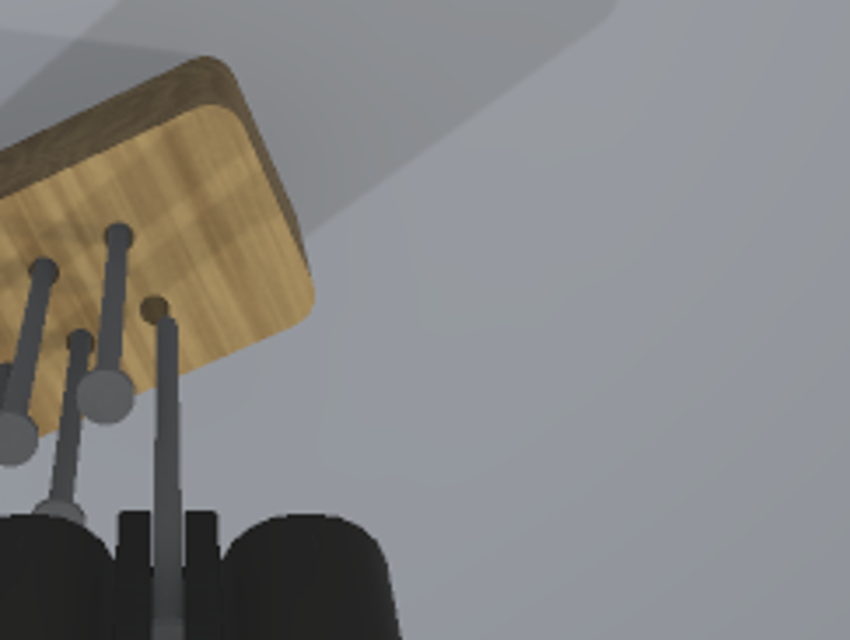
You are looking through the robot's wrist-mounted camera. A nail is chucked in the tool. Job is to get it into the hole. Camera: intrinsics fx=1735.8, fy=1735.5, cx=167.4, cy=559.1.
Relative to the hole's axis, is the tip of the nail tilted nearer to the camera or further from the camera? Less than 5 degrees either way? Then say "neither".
neither
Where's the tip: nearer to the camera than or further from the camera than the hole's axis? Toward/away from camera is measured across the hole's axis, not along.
nearer
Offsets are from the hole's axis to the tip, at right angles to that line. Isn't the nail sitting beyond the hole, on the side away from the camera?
No
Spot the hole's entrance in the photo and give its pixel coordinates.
[154, 310]
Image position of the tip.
[167, 316]
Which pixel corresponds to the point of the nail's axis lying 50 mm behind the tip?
[167, 536]
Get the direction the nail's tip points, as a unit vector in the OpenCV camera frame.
[0.00, -0.45, 0.89]
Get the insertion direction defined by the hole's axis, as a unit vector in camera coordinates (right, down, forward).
[0.00, -0.45, 0.89]
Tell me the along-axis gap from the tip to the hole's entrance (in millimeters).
6.9 mm
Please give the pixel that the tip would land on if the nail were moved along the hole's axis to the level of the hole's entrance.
[166, 294]
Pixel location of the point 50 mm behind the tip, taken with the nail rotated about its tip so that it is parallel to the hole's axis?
[167, 536]
